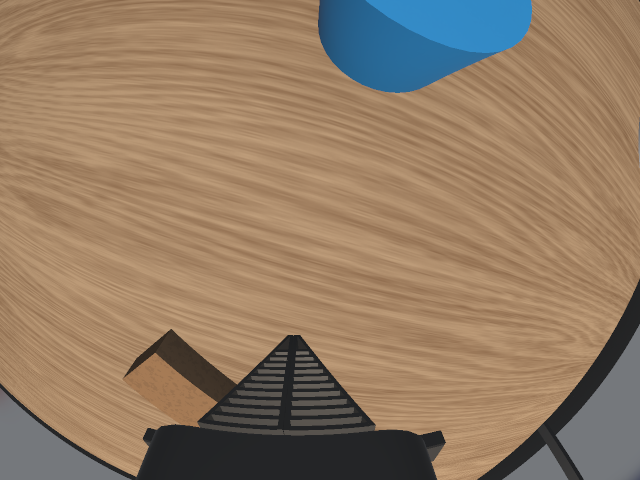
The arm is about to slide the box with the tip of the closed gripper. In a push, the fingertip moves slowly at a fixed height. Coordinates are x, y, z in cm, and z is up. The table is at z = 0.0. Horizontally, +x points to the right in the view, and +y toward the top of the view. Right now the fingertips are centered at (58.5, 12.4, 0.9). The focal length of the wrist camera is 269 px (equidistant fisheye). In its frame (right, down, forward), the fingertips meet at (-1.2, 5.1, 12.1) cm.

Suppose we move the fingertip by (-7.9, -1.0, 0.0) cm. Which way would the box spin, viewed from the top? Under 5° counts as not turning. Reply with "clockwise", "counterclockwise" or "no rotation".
counterclockwise
